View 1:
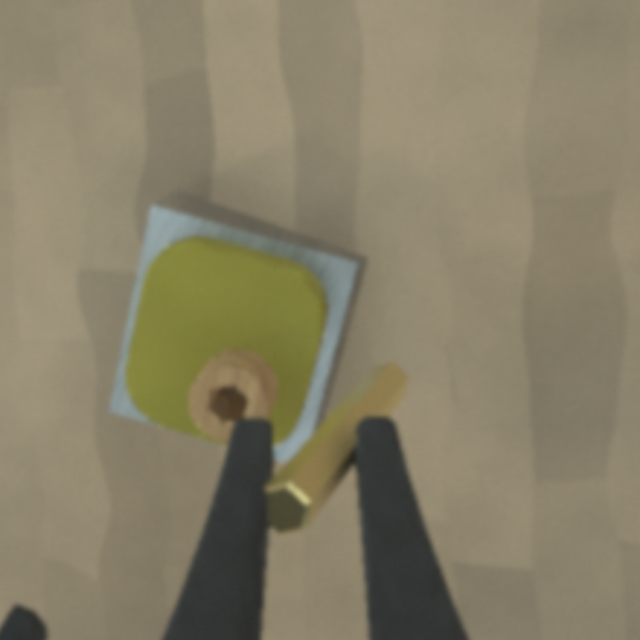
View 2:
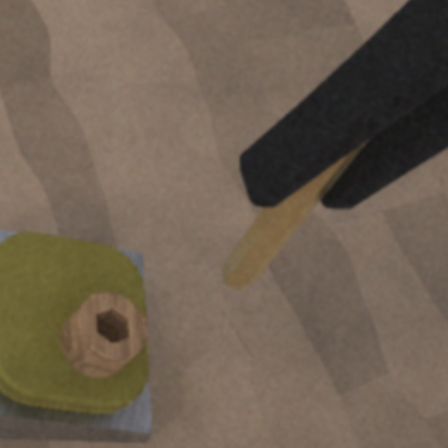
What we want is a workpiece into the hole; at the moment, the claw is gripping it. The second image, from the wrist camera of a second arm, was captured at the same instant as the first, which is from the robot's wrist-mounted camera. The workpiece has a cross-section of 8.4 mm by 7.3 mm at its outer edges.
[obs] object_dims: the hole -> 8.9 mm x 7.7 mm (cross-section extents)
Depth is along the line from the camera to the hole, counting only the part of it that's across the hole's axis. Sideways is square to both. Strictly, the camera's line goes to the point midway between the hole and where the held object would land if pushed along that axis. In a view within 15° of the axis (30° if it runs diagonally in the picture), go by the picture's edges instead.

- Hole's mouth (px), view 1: [228, 404]
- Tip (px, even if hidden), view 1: [389, 380]
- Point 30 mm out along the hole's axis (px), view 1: [191, 466]
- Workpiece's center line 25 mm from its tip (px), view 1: [356, 421]
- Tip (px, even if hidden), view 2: [236, 276]
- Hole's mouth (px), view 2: [113, 325]
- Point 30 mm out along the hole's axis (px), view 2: [176, 262]
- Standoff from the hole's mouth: 3.0 mm
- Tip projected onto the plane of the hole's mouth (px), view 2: [229, 282]
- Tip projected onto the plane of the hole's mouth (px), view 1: [390, 375]

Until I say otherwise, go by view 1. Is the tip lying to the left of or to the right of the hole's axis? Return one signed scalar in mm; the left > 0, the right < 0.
-27.8

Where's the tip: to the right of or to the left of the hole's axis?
Right

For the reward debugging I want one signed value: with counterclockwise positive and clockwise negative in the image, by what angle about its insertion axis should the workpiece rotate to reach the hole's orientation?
-5°

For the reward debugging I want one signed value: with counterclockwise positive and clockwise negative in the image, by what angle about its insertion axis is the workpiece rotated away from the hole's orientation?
5°

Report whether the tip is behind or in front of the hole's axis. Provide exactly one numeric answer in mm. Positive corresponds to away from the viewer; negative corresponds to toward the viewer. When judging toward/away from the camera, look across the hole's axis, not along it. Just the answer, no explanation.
-19.5

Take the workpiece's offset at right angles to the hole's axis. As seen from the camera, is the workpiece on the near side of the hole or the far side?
near

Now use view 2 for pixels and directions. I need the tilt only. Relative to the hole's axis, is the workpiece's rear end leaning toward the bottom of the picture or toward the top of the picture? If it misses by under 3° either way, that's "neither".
Up
